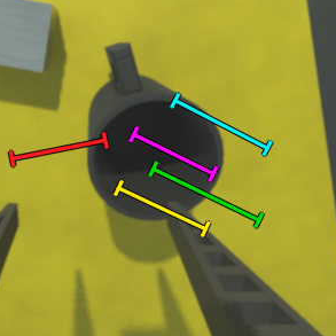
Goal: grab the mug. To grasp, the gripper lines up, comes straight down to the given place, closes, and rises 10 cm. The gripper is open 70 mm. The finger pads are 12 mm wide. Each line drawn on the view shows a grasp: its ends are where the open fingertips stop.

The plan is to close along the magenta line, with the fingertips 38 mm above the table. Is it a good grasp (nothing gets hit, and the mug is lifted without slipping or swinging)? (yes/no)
yes
